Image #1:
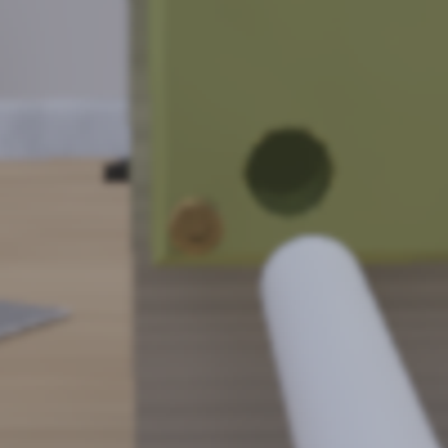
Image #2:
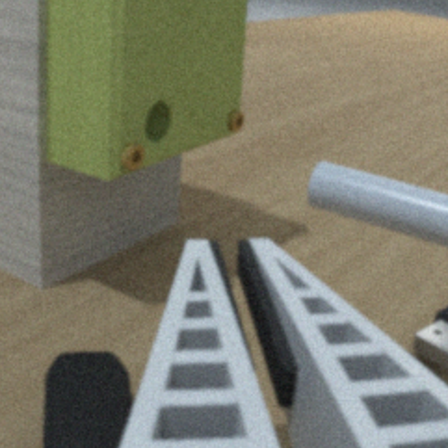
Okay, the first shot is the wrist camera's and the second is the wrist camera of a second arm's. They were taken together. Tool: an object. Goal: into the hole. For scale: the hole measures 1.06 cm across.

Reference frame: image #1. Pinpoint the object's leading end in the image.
[311, 287]
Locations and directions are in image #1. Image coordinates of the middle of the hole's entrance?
[289, 173]
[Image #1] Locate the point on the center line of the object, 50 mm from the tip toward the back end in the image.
[353, 415]
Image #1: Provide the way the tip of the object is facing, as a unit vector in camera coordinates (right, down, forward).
[0.01, -0.33, 0.94]
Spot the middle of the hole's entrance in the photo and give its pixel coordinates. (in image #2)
[159, 122]
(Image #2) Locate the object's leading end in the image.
[317, 184]
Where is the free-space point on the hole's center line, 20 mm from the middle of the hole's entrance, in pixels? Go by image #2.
[227, 139]
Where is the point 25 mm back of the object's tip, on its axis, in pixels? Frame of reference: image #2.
[425, 215]
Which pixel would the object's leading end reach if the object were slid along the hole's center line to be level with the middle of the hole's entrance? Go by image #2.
[158, 141]
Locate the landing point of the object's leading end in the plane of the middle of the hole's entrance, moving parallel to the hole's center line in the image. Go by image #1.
[287, 212]
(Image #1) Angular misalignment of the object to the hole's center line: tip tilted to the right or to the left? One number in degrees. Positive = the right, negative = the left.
0
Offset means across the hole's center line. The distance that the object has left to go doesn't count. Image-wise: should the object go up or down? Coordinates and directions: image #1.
Up
